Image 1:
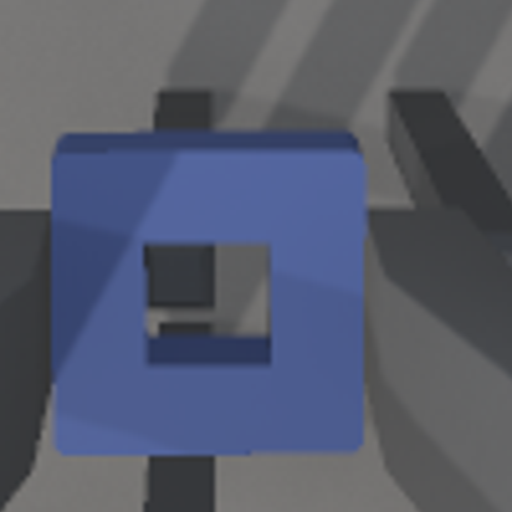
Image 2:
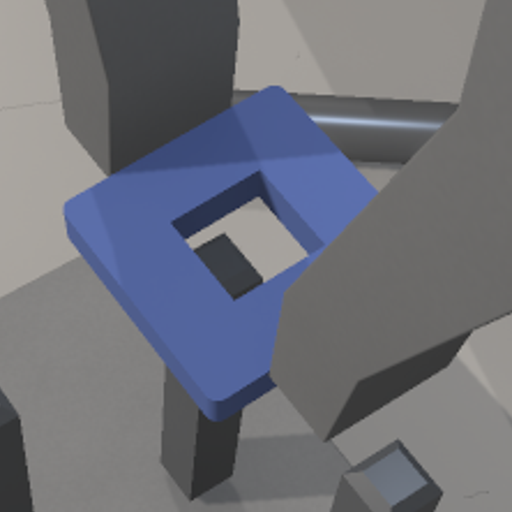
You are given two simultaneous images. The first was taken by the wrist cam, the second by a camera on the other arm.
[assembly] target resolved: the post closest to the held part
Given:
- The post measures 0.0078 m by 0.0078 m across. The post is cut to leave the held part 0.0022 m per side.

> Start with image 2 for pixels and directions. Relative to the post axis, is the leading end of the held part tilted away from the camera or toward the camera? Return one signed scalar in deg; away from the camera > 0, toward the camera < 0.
3.3

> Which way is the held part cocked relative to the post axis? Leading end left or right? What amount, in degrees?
3.0° right

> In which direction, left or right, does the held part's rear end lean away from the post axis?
left

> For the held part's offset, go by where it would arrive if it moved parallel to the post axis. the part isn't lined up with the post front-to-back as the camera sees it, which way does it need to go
back, away from the camera

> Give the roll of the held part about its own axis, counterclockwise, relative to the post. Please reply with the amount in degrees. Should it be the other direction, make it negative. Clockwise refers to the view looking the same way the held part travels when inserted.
0.0

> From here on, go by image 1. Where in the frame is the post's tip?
(176, 278)

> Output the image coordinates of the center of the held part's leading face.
(207, 277)

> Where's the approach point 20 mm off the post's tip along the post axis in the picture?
(171, 378)

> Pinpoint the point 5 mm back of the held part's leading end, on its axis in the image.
(208, 303)

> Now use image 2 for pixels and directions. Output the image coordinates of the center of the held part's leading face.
(246, 259)

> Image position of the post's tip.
(217, 263)

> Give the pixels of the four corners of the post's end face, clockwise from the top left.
(187, 257), (222, 238), (247, 268), (212, 287)

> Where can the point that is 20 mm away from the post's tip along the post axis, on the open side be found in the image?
(228, 148)

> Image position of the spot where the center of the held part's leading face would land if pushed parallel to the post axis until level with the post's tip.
(244, 276)

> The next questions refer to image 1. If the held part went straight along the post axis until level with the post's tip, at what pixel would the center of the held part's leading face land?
(207, 263)
